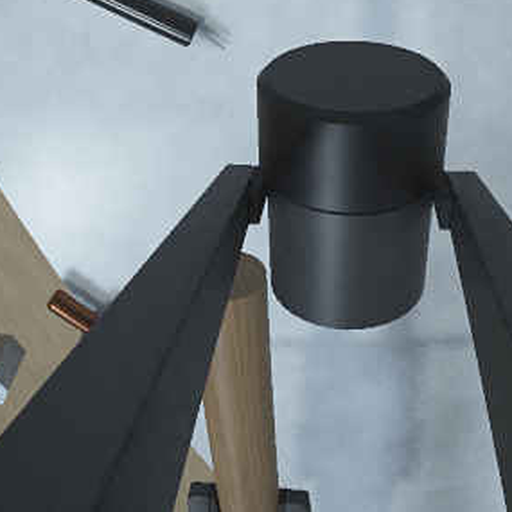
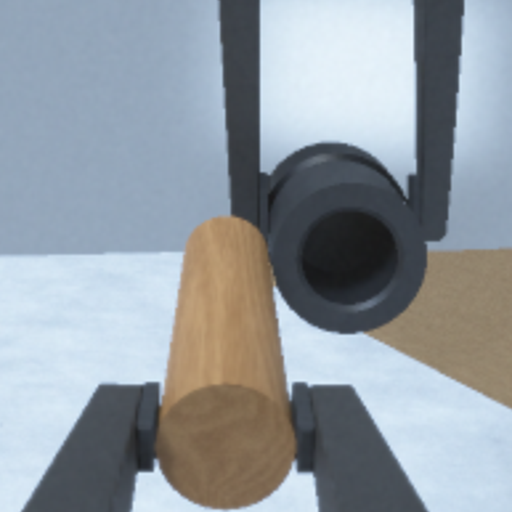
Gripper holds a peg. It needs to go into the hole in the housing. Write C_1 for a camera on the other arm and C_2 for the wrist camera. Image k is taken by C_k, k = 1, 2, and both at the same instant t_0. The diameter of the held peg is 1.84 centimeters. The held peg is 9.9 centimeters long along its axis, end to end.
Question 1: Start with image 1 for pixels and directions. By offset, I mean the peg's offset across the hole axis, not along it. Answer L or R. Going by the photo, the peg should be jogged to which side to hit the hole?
R
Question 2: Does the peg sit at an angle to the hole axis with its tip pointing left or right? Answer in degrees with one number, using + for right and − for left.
0
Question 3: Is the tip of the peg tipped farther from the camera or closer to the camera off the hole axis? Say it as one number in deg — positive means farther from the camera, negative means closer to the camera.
0
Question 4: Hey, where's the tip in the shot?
(226, 274)
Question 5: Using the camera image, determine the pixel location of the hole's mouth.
(347, 278)
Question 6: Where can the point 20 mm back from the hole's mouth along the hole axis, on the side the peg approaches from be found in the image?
(345, 340)
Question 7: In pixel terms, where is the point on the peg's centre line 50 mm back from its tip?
(239, 415)
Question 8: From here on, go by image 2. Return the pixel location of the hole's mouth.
(350, 259)
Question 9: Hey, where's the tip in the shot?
(226, 257)
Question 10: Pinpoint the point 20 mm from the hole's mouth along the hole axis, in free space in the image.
(361, 285)
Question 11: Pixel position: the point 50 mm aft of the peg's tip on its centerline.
(225, 329)
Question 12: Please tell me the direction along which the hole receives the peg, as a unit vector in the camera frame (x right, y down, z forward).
[0.02, -0.21, 0.98]
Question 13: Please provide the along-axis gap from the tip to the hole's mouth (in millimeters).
0 mm
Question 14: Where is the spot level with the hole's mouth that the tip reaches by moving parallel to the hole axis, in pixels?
(226, 256)
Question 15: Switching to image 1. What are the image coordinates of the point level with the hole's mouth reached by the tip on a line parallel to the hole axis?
(226, 273)
